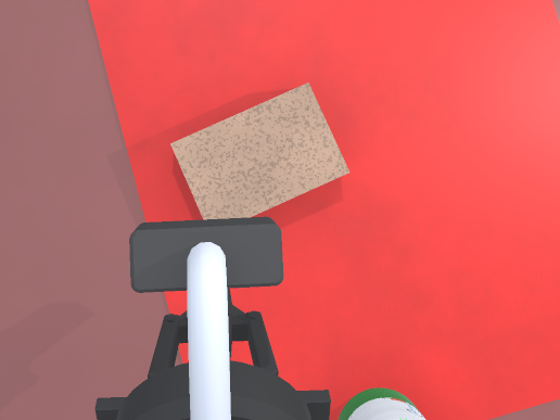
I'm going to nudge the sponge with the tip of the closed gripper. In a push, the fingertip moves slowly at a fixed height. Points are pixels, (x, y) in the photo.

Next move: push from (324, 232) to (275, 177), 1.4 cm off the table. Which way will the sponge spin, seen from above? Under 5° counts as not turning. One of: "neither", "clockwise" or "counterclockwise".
neither
